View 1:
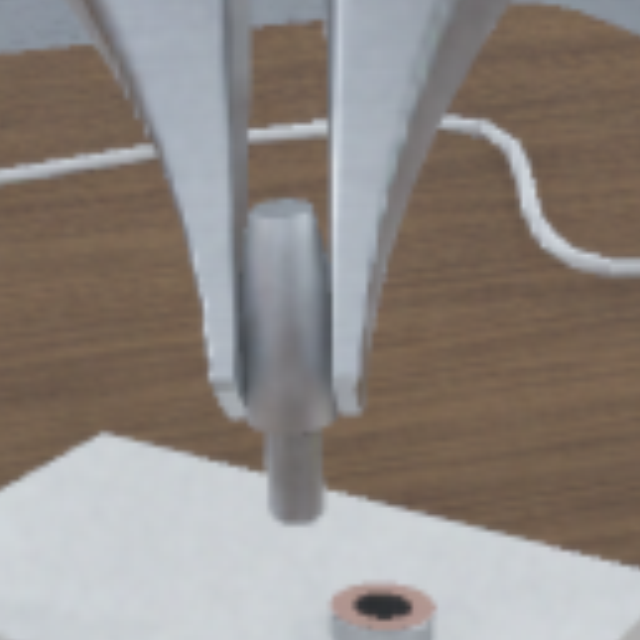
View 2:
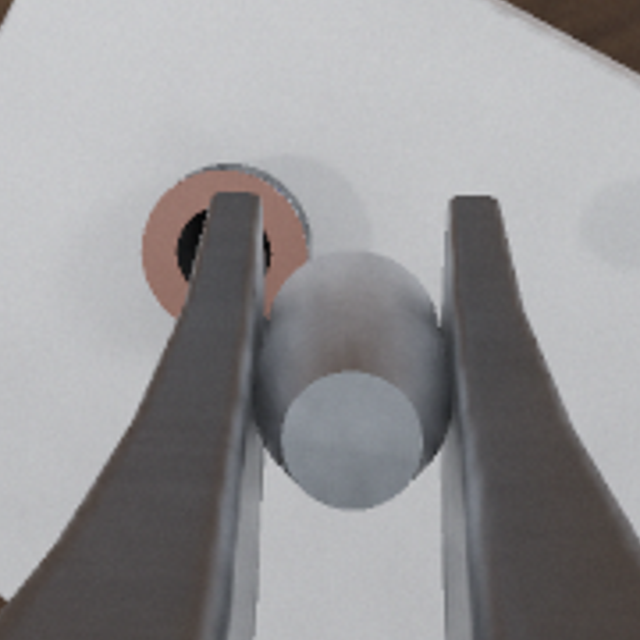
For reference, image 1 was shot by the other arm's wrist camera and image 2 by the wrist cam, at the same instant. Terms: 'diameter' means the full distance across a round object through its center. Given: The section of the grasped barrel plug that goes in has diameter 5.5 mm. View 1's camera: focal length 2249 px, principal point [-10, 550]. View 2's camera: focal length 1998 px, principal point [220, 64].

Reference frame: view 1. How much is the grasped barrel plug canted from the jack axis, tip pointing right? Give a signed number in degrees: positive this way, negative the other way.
+3.8
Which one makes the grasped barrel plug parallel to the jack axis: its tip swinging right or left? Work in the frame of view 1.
left
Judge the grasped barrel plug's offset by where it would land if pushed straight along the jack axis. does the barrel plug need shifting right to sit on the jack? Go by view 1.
yes
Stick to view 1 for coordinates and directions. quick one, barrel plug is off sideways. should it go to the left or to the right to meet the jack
to the right
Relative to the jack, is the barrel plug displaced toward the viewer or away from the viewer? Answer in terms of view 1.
Away from the viewer
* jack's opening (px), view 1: [382, 606]
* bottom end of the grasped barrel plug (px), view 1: [297, 518]
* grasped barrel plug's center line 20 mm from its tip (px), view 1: [287, 328]
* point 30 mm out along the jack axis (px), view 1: [394, 322]
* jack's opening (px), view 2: [223, 252]
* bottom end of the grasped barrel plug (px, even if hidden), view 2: [353, 295]
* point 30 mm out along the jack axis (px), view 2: [139, 360]
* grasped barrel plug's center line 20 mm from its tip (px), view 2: [352, 375]
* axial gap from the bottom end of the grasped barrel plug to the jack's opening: 8.9 mm
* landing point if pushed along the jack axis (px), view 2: [363, 268]
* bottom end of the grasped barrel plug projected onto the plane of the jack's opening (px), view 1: [295, 599]
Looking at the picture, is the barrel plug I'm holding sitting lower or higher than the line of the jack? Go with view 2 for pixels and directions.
lower
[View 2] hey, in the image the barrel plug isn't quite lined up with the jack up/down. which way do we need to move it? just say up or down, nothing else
up
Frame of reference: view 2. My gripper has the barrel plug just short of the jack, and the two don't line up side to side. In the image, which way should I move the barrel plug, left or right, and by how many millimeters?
Left, 8.7 mm
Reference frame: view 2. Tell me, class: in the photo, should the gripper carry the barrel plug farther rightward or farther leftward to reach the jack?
It should carry it farther leftward.
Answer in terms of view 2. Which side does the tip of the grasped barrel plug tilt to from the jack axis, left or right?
left
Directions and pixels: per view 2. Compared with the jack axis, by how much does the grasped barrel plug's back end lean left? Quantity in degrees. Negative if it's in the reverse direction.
-3.8
